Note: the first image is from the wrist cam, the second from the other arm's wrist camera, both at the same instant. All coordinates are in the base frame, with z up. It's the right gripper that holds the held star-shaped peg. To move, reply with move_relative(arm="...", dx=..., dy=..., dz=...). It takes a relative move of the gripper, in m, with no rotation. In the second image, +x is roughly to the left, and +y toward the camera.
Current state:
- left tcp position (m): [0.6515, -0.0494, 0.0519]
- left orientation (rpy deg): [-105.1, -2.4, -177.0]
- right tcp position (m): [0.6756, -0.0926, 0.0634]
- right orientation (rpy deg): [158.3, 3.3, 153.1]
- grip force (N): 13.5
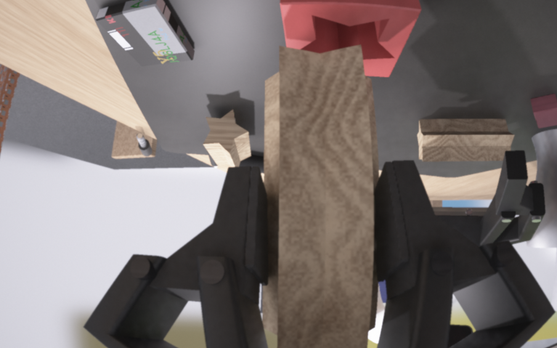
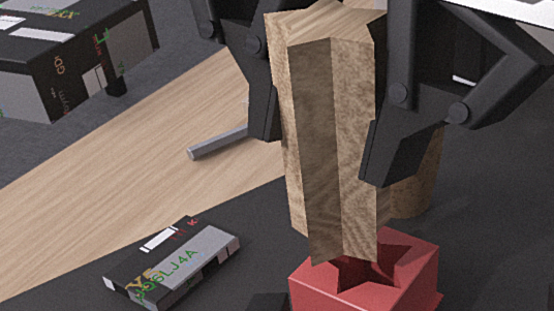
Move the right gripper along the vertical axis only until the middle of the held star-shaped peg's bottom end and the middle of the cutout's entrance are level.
move_relative(arm="right", dx=0.0000, dy=0.0000, dz=-0.0080)
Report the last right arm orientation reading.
[158.3, 3.3, 153.1]
